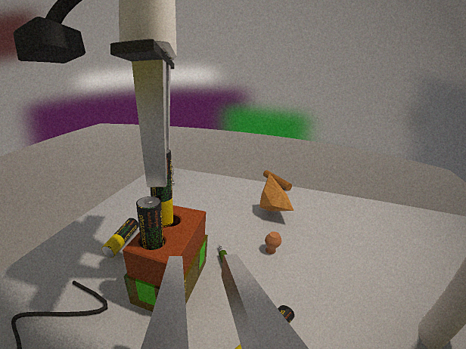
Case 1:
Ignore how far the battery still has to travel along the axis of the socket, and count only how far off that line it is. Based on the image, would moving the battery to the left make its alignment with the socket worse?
Yes
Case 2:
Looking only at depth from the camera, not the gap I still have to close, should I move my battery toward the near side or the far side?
Toward the far side.
